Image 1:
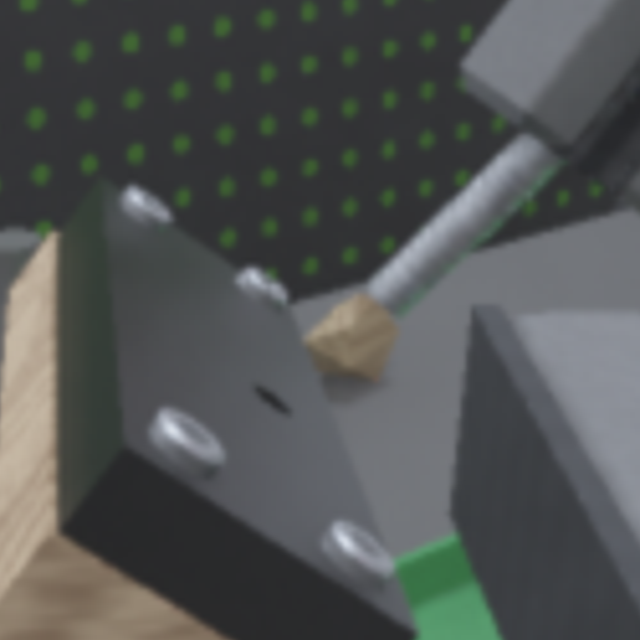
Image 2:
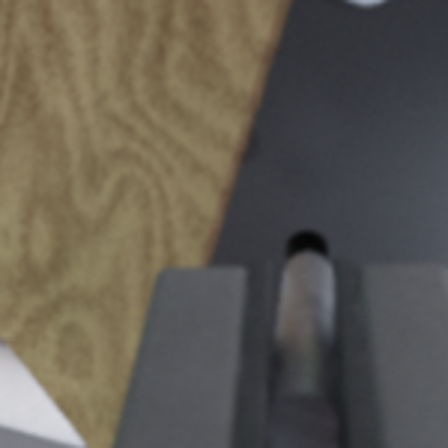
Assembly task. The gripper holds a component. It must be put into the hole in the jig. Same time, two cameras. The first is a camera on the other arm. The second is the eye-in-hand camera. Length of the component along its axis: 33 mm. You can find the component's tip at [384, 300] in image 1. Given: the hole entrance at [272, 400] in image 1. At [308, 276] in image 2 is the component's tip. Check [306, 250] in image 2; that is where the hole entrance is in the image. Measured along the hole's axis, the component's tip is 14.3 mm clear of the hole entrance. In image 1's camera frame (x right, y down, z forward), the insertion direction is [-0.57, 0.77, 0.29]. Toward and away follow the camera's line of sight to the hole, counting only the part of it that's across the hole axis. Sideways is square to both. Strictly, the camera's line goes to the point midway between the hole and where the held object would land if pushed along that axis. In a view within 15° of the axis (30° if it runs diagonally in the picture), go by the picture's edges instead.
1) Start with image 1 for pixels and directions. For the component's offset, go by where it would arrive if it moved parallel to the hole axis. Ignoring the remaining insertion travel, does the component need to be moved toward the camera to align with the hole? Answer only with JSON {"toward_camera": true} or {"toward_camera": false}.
{"toward_camera": false}
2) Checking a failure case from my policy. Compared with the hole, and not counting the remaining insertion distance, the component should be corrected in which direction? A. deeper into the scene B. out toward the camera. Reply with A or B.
A
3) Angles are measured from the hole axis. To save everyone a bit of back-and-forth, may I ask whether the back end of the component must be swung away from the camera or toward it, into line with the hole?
Away
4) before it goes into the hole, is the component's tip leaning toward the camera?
no
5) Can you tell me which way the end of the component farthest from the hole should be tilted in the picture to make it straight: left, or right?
Left
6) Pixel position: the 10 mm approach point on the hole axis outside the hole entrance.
[339, 317]
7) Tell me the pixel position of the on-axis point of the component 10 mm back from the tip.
[466, 222]
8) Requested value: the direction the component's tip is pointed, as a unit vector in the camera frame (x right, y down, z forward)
[-0.62, 0.66, 0.42]
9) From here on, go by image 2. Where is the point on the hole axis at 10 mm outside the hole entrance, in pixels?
[307, 292]
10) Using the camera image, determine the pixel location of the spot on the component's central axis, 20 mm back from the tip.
[304, 350]
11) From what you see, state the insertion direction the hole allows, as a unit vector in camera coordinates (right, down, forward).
[0.00, -0.41, 0.91]
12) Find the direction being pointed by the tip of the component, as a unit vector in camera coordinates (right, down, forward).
[0.03, -0.25, 0.97]
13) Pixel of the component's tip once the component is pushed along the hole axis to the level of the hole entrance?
[306, 216]
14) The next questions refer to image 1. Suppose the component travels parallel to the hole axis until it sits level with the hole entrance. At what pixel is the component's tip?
[287, 421]
